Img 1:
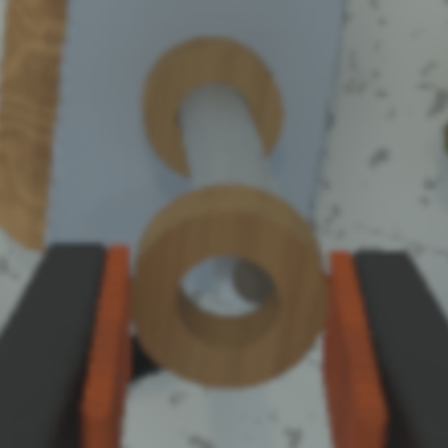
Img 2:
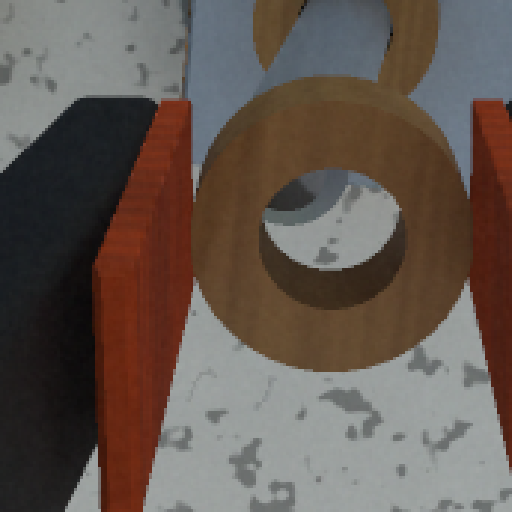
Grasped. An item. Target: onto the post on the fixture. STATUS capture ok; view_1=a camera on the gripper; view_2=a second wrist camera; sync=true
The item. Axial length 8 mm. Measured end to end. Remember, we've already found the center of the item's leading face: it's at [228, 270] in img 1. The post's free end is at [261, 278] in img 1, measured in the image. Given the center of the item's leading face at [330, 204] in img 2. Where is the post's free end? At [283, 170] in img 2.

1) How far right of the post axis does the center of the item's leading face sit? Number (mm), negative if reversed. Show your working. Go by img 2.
Leading end at [330, 204], post at [283, 170]
Gap along the axis ≈ 1.9 mm
Pushed straight on, it lands at [333, 196]
Its miss has a component of 54.9 px right
Scale that way ≈ 13.8 px/mm
Offset = 54.9 / 13.8 = 4.0 mm
=> +4.0

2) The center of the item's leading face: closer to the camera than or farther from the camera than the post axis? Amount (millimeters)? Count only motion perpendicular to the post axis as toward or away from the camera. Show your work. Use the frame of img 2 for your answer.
Img 2: leading end at [330, 204], post at [283, 170]
Img 1: leading end at [228, 270], post at [261, 278]
Let g be the gap along the axis, d the offset away from img 2's camera, and s the offset to the right in img 2
s ≈ 4.0 mm
In img 2 it looks 0.9 mm out along the axis: 0.31 g + 0.95 d - 0.05 s = 0.9
In img 1 it looks -1.6 mm out along the axis: 0.44 g - 0.72 d - 0.53 s = -1.6
Solving: g = 2.0 mm, d = 0.5 mm
=> 0.5 mm farther
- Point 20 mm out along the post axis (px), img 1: [288, 372]
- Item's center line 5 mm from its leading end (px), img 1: [228, 291]
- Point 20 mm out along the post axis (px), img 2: [244, 264]
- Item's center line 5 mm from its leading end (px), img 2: [331, 226]
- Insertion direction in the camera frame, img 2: [0.09, -0.21, 0.97]
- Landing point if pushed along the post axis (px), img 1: [227, 263]
